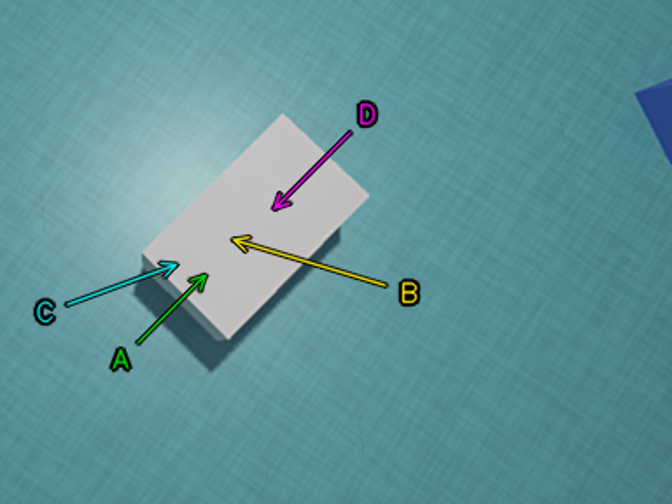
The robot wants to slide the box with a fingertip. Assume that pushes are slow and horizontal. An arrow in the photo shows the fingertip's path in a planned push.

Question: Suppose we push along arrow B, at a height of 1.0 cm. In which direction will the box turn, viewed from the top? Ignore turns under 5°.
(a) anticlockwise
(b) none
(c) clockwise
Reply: b
